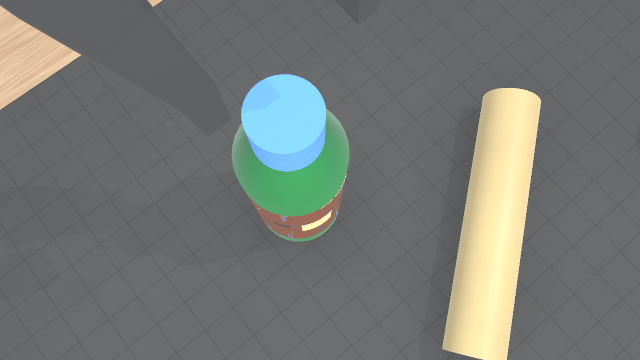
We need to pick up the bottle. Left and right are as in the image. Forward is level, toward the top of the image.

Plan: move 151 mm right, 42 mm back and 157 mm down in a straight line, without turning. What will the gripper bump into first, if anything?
Nothing
